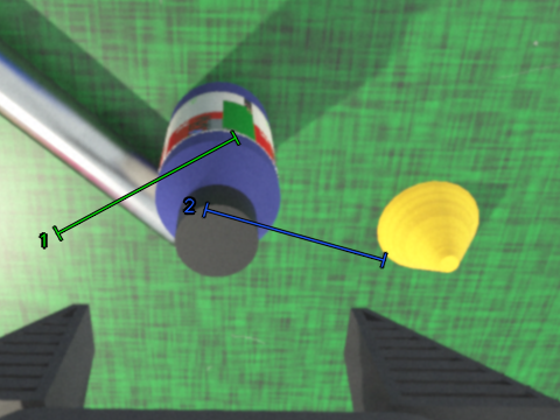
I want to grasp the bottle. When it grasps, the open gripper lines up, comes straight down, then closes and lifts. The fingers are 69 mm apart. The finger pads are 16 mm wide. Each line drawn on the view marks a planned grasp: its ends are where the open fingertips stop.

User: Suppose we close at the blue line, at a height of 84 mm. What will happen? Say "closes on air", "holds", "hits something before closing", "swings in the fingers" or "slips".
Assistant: hits something before closing
